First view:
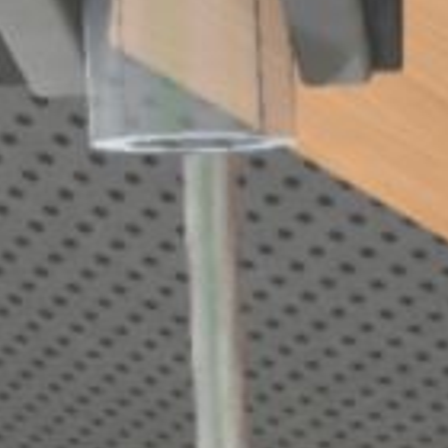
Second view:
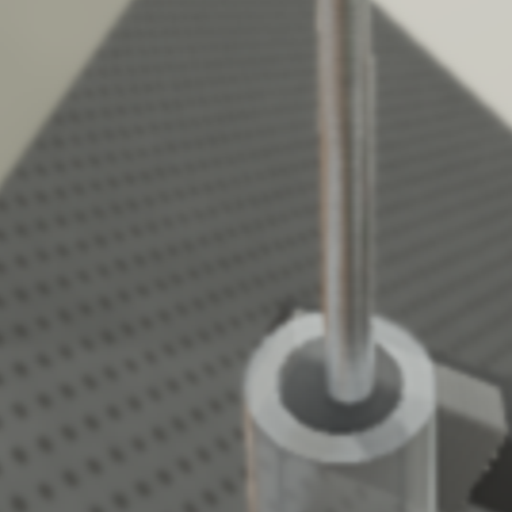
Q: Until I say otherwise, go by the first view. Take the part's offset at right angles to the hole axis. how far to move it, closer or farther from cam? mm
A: farther, 1.0 mm
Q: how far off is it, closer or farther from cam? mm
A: closer, 1.0 mm
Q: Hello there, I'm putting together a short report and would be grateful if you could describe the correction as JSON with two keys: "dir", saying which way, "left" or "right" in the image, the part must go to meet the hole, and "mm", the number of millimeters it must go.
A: {"dir": "left", "mm": 1.0}
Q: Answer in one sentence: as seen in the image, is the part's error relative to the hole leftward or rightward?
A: Its error is rightward.
